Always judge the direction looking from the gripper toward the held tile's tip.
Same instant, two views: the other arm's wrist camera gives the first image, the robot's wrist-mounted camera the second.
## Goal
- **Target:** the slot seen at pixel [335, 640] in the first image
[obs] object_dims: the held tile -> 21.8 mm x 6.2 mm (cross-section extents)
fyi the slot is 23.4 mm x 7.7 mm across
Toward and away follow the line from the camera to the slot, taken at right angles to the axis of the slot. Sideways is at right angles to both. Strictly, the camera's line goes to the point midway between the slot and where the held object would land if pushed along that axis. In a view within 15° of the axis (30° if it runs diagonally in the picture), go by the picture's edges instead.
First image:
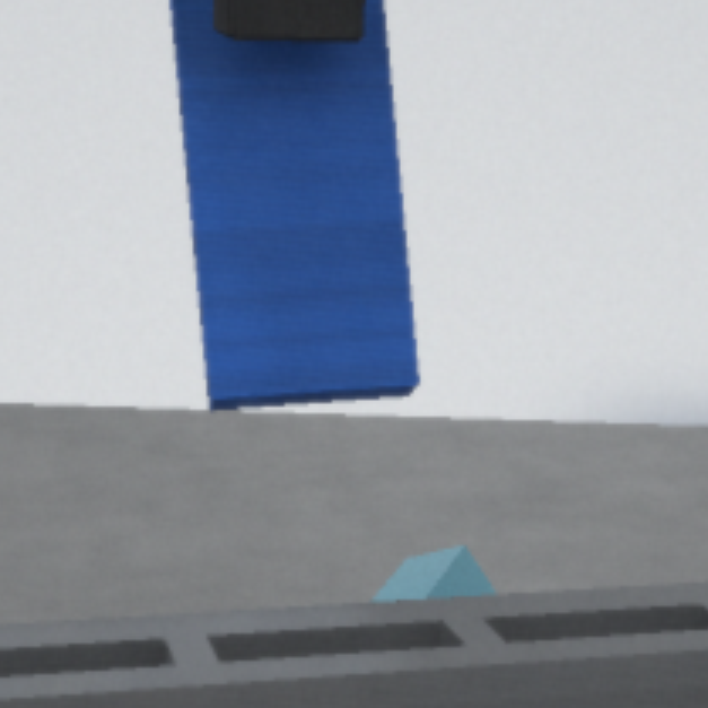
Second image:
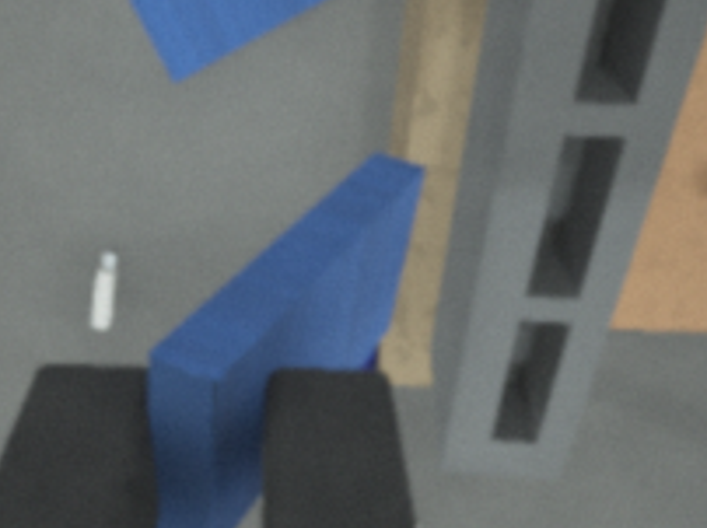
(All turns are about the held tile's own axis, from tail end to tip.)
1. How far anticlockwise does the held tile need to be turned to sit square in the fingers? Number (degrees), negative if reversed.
5
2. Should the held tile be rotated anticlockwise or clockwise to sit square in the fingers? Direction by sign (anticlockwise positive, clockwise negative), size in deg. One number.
5
